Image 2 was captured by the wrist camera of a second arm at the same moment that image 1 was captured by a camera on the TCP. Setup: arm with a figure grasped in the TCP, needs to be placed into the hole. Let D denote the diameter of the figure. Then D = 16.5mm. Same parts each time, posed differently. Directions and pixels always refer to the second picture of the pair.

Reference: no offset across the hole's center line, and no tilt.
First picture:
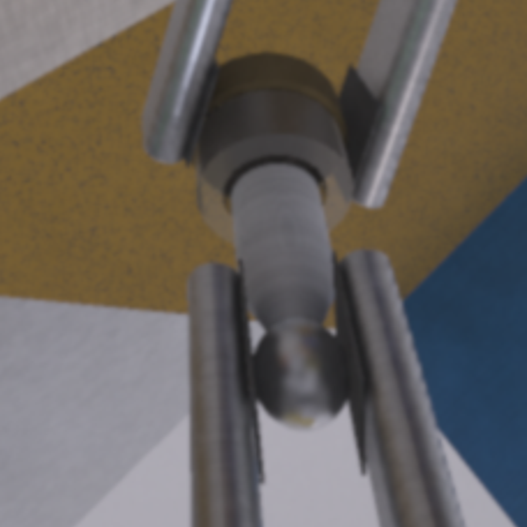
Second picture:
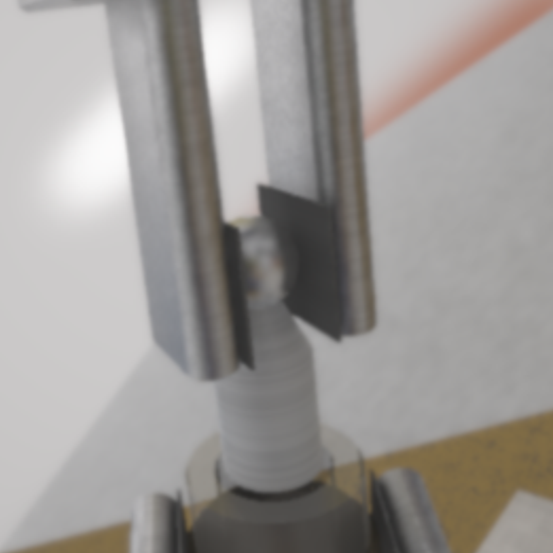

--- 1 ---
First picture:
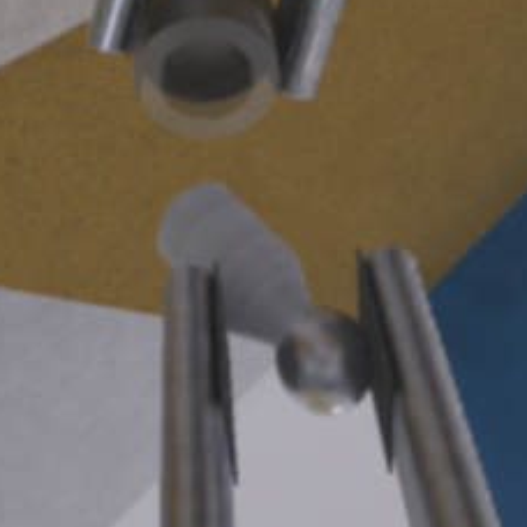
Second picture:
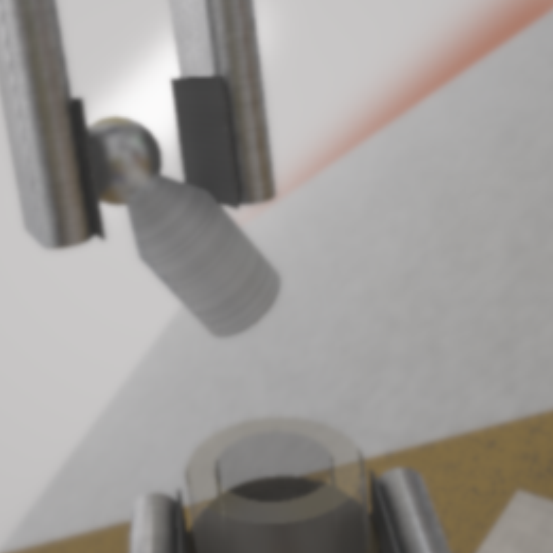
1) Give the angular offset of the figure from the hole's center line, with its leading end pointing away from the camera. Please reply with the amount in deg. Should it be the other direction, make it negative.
+13.8

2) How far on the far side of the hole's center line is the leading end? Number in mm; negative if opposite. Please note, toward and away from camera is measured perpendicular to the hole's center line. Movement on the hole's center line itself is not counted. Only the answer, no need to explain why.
+15.1

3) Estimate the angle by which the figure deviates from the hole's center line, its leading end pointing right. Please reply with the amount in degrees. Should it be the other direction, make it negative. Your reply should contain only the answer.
+30.4

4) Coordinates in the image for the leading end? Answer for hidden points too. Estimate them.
[244, 303]

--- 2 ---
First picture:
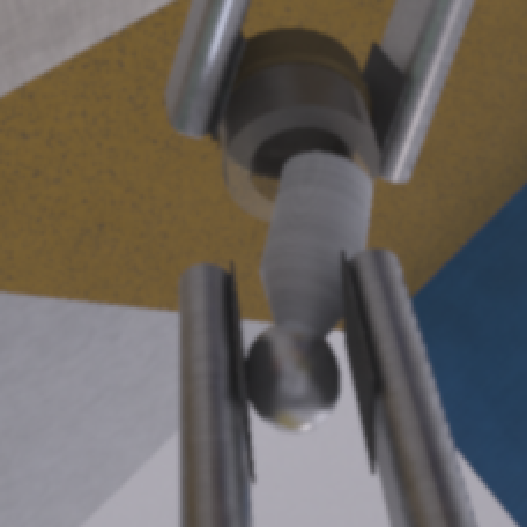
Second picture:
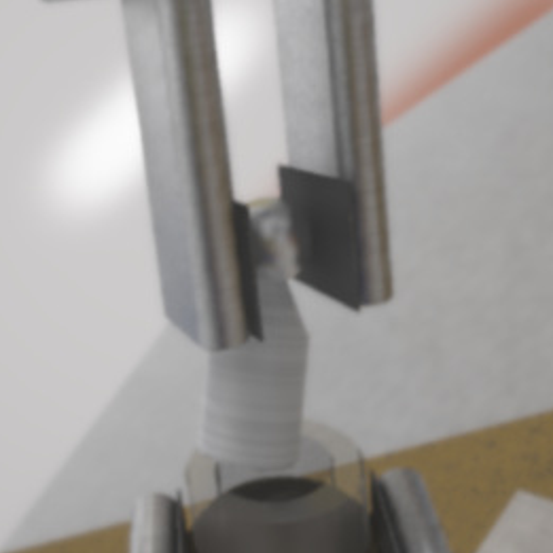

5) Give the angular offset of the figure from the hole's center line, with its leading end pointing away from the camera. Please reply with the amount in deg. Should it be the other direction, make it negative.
-17.6

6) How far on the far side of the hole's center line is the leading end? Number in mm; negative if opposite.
-1.5

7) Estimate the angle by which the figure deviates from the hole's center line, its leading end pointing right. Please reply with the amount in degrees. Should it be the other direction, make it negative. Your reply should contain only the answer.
-12.1

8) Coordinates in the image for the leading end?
[247, 455]

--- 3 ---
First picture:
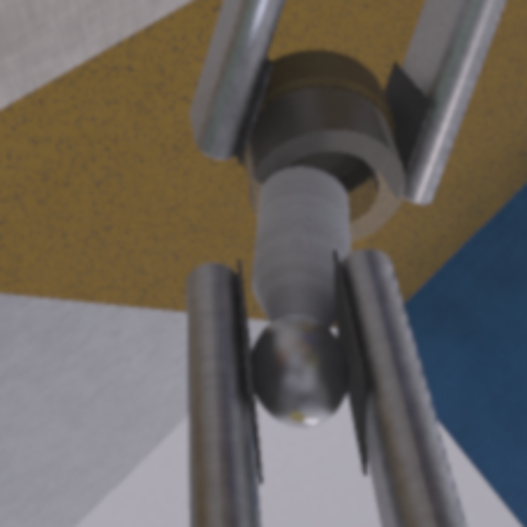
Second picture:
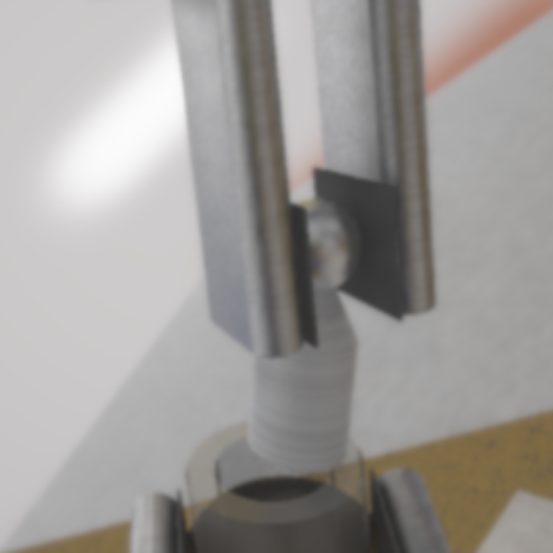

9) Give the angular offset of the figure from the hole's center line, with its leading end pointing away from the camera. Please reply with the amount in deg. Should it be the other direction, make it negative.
-1.0

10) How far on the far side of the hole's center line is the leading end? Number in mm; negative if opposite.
+2.2

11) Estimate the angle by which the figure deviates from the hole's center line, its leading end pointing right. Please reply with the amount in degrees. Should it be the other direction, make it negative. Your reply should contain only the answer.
-9.5

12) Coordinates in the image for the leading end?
[296, 446]

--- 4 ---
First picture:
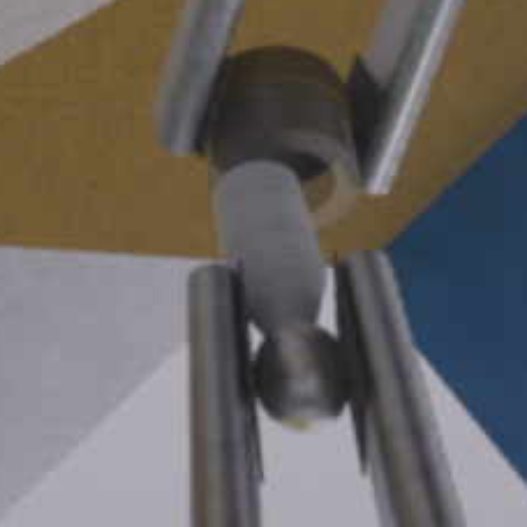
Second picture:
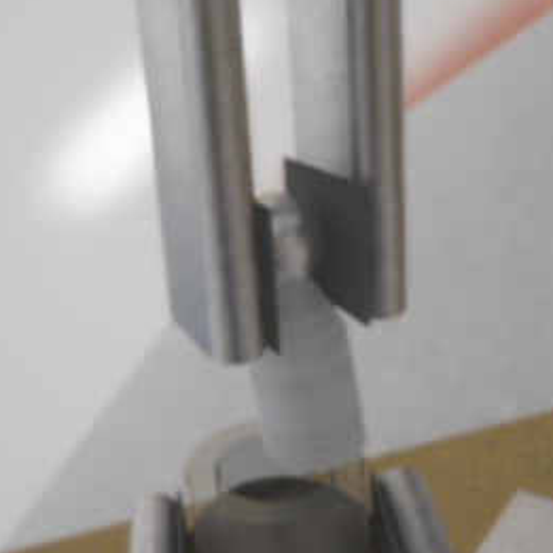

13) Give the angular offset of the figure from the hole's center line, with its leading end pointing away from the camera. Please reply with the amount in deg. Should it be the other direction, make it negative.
+2.7

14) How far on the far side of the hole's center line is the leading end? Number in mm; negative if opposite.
-1.2

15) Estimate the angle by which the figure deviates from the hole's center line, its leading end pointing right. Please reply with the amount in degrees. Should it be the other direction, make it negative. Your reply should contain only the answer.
+5.4

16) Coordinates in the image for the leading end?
[315, 441]
